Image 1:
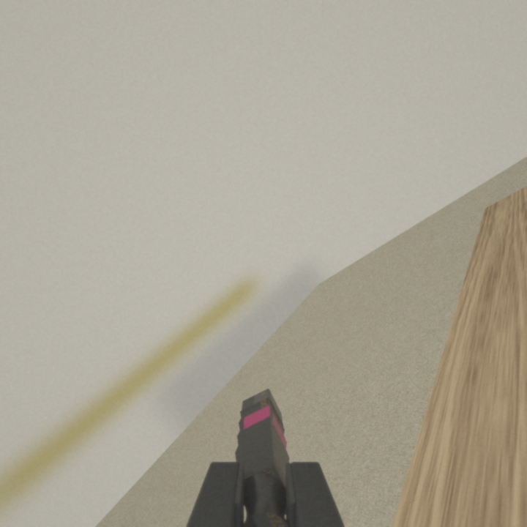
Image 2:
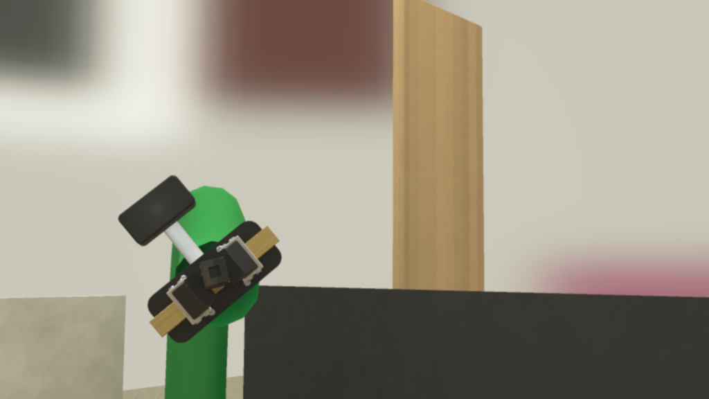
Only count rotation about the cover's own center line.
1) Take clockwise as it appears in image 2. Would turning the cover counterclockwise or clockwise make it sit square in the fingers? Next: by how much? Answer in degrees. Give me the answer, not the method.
Counterclockwise, 26 degrees
